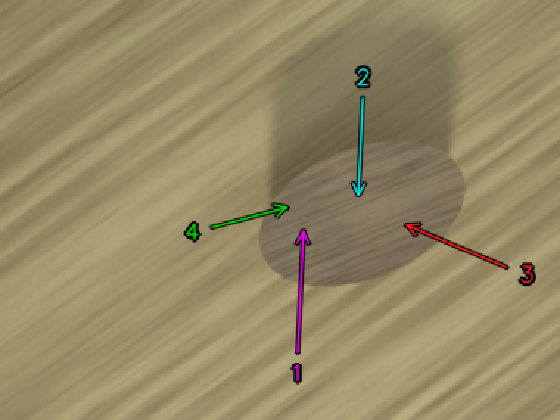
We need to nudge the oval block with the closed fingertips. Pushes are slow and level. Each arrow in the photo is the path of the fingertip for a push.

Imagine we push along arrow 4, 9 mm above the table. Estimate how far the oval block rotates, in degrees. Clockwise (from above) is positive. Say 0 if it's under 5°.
0
